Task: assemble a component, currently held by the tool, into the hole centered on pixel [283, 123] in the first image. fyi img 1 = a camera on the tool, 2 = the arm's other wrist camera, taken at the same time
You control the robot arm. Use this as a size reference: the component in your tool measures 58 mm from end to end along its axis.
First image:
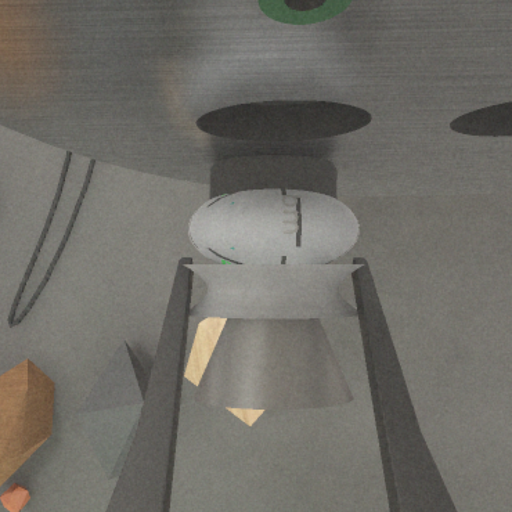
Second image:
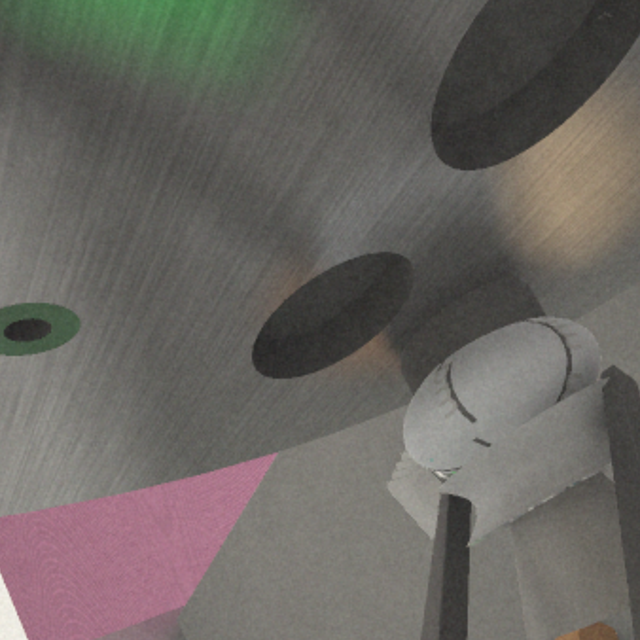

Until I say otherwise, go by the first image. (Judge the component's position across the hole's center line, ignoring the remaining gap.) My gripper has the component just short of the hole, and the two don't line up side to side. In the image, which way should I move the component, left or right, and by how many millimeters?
Right, 2.3 mm

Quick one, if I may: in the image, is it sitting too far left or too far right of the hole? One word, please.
left

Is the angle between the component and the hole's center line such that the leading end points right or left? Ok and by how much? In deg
Right, 1°

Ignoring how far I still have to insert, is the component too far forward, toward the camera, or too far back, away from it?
It's too far back.
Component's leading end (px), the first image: (273, 165)
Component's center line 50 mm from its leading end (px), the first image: (273, 365)
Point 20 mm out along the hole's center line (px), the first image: (285, 231)
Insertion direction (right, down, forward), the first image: [-0.02, -1.00, 0.00]
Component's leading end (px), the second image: (460, 326)
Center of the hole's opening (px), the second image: (334, 321)
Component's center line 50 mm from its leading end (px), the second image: (588, 563)
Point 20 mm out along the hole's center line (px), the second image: (392, 434)
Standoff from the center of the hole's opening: 1.2 mm
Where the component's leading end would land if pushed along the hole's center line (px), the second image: (457, 321)
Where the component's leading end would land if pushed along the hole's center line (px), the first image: (273, 160)
